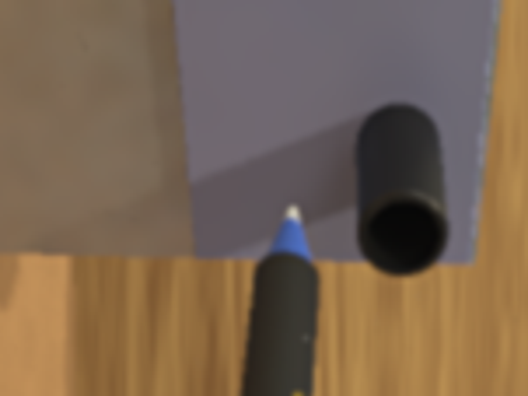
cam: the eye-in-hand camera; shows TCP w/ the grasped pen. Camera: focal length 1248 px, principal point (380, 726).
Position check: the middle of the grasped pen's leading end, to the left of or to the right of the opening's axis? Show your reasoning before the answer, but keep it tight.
Leading end at (292, 209), opening at (402, 236)
Gap along the axis ≈ 1.1 mm
Pushed straight in, it lands at (293, 205)
Its miss has a component of 109.8 px to the left
Scale that way ≈ 6.42 px/mm
Offset = 109.8 / 6.42 = 17.1 mm
Final answer: Left
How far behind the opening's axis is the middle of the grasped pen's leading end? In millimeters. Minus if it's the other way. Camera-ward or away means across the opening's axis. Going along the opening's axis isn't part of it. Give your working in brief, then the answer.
Leading end at (292, 209), opening at (402, 236)
Gap along the axis ≈ 1.1 mm
Pushed straight in, it lands at (293, 205)
Its miss has a component of 30.0 px toward the viewer
Scale that way ≈ 6.05 px/mm
Offset = 30.0 / 6.05 = 5.0 mm
Final answer: -5.0
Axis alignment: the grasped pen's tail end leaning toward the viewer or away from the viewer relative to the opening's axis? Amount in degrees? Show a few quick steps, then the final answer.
Leading end at (292, 209)
30 mm back along its center line: (281, 342)
If it were straight, that would be at (286, 322)
The difference has a component of 21.1 px away from the viewer
At about 6.26 px/mm, that's 21.1 / 6.26 = 3.4 mm
Its tail end leans asin(3.4 / 30) = 7° that way, so its leading end points toward the viewer
Final answer: 7 deg away
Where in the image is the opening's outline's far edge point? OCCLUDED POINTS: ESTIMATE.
(401, 270)
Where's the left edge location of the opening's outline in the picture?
(365, 236)
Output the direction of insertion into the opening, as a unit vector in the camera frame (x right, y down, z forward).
[-0.02, -0.78, 0.63]
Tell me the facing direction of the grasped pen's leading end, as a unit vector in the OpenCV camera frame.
[0.02, -0.84, 0.53]
